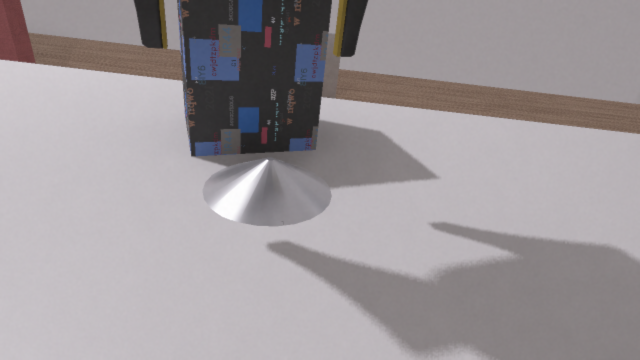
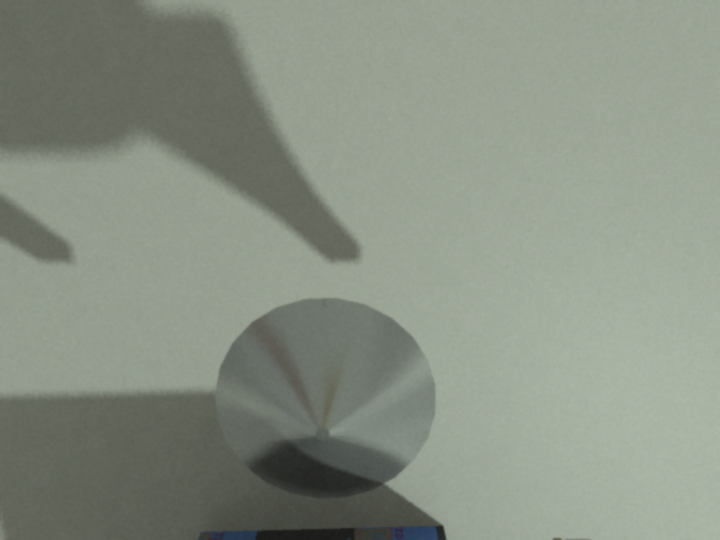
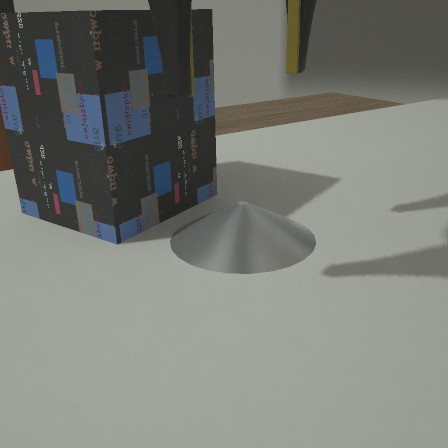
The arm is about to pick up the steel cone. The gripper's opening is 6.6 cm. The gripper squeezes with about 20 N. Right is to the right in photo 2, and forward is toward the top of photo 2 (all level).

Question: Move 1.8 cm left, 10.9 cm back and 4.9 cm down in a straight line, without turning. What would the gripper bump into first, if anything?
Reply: The box
